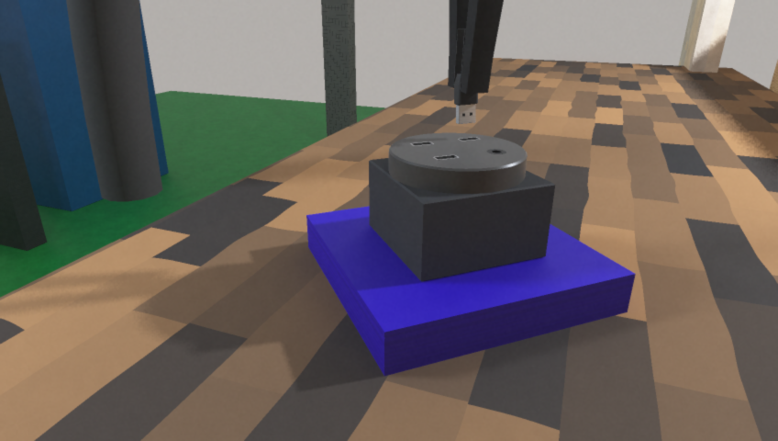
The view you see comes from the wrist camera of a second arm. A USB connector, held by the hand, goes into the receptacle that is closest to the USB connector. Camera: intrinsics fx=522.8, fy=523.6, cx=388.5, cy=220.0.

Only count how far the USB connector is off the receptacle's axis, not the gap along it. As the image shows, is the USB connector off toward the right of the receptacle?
No

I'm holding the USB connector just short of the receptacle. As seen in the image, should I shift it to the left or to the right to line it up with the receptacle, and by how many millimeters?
To the right, 2.8 mm
